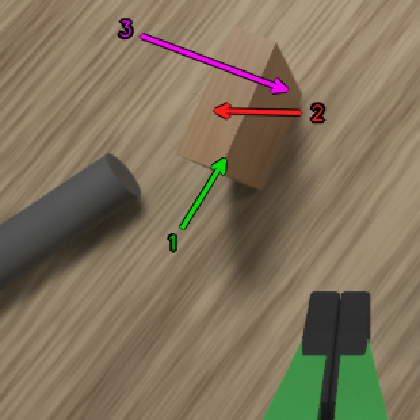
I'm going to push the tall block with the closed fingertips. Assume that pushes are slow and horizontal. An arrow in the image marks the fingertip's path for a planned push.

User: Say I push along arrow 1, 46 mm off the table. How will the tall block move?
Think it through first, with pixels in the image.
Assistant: The push goes from (182, 227) to (223, 160).
In the image, it goes mostly up.
The center of mass is at (249, 119).
The push's line passes through the center of mass.
Pushing up, through the center of mass, slides it with almost no turn.
Answer: It slides along with almost no turn.
